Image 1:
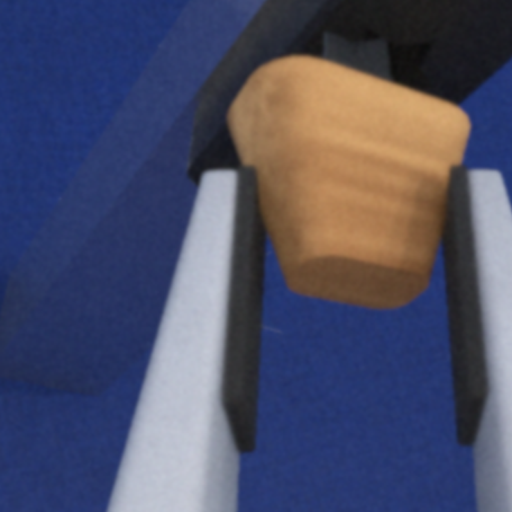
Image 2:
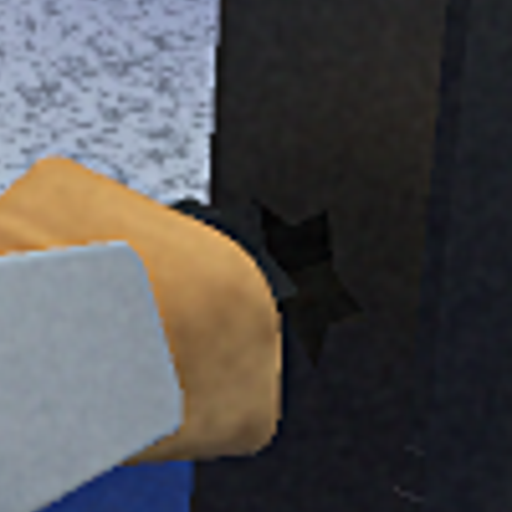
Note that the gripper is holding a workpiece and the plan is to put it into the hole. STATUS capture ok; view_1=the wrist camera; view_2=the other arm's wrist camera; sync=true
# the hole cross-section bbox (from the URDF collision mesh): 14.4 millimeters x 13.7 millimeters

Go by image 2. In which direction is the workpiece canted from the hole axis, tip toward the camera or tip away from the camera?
Away
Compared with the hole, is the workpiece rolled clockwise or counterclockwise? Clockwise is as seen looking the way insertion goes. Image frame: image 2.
Counterclockwise
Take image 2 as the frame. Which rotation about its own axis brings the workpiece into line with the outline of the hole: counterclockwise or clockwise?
Clockwise
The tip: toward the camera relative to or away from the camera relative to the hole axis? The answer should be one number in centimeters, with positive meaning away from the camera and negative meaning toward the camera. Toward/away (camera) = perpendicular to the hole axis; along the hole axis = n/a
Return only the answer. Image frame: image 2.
+0.46
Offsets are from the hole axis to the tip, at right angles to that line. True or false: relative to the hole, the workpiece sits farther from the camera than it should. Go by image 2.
True
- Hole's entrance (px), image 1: [387, 67]
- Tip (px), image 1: [348, 61]
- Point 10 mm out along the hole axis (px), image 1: [387, 127]
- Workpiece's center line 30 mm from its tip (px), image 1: [358, 268]
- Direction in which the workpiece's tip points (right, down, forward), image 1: [-0.08, -0.87, 0.48]
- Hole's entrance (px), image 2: [300, 277]
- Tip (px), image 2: [239, 260]
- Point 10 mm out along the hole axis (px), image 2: [200, 315]
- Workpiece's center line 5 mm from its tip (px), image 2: [193, 280]
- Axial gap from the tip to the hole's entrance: 0.13 cm
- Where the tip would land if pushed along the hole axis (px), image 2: [252, 256]
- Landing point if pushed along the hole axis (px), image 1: [349, 54]
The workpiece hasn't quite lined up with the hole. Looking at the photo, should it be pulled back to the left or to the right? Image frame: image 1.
It should be pulled back to the right.
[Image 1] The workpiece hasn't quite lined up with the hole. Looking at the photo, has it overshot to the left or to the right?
It has overshot to the left.
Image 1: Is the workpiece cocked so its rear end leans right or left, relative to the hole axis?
Right
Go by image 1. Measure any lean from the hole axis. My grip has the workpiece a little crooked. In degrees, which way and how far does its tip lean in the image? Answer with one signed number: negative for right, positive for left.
3°
